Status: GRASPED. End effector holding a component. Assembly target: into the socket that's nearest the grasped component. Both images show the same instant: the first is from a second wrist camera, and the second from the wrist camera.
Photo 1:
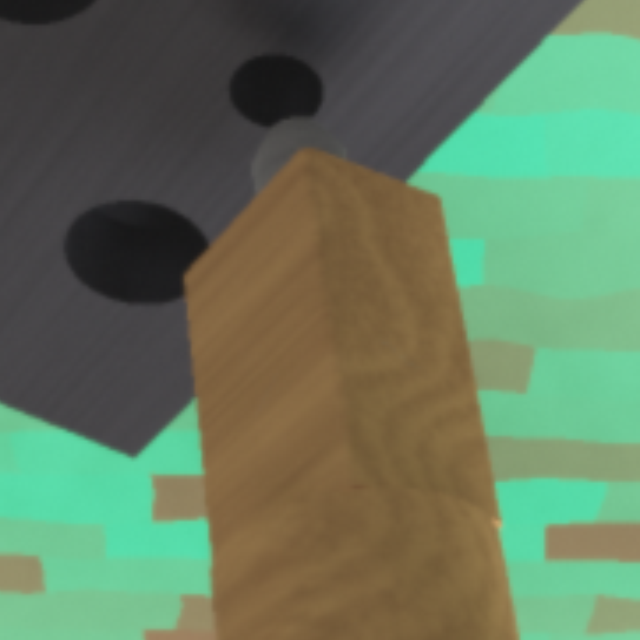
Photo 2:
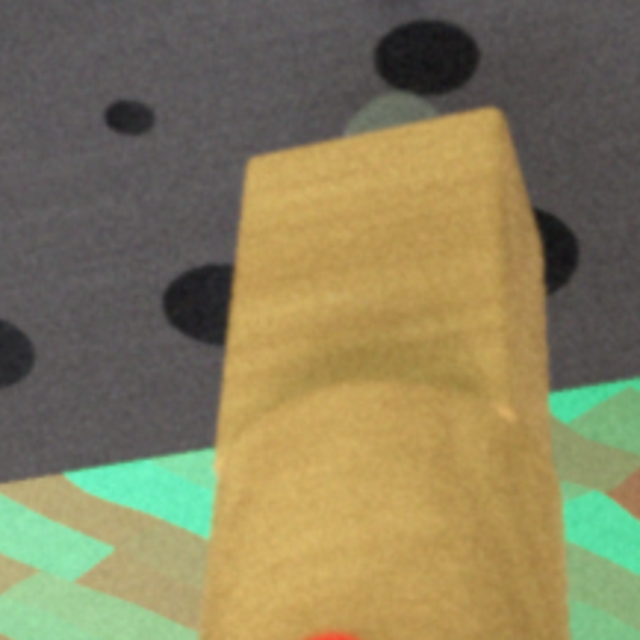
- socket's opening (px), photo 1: x=276, y=92
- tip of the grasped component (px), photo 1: x=296, y=138
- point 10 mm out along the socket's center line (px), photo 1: x=271, y=182
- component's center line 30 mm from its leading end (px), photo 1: x=345, y=484
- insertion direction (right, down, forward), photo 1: [0.00, -0.80, 0.60]
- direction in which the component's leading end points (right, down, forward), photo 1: [-0.13, -0.86, 0.49]
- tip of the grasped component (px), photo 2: x=398, y=120
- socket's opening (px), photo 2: x=426, y=58
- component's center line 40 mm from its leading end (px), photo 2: x=386, y=566
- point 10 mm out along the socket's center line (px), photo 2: x=428, y=167
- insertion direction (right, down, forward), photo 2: [0.00, -0.80, 0.60]
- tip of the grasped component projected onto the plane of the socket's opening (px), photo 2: x=398, y=53
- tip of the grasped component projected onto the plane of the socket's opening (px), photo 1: x=299, y=83

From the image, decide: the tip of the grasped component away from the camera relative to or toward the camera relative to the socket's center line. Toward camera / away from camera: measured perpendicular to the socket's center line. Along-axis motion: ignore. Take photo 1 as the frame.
toward

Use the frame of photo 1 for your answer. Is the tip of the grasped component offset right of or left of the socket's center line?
right

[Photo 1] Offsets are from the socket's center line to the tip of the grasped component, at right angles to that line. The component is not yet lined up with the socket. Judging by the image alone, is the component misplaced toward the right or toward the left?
Toward the right

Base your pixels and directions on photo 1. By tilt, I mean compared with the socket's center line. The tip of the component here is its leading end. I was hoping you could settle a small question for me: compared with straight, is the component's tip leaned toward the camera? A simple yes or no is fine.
Yes

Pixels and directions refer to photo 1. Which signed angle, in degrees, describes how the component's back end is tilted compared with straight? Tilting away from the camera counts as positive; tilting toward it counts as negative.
+7°

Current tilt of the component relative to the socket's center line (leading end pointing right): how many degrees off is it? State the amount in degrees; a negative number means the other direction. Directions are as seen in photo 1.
-8

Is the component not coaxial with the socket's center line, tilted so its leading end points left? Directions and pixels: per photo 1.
yes

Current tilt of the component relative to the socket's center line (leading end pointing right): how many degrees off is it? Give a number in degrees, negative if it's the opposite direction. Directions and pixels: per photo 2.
1

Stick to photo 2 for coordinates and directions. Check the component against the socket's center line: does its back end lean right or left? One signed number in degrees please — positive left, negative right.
1
